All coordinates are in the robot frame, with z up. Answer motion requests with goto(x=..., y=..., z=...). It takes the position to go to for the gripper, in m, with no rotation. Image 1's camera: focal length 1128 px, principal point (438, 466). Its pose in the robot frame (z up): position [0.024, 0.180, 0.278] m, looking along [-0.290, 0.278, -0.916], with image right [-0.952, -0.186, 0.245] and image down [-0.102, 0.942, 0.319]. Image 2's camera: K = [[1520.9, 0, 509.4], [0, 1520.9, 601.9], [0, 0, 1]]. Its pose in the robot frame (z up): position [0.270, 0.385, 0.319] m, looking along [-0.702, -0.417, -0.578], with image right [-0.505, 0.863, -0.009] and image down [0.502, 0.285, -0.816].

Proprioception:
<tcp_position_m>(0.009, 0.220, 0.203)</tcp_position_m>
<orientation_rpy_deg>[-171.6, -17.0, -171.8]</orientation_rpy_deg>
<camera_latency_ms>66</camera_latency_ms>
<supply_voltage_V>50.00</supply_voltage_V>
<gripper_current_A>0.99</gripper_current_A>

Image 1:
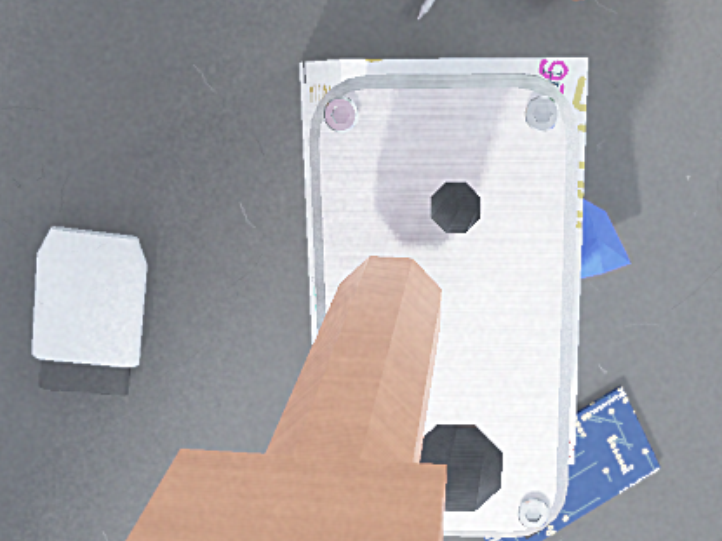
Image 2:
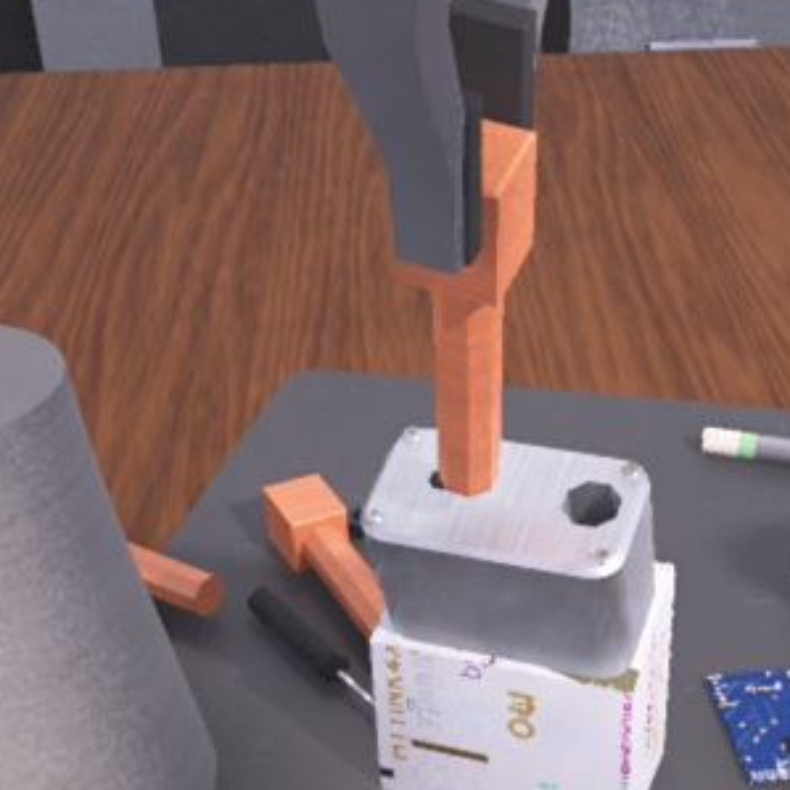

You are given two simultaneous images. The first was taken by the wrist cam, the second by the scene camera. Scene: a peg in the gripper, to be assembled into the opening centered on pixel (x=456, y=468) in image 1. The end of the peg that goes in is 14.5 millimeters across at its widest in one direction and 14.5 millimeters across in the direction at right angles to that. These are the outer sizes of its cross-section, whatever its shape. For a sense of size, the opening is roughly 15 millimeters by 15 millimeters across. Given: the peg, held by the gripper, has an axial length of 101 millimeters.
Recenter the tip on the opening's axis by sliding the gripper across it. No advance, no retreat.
goto(x=-0.005, y=0.247, z=0.206)
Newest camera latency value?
66 ms
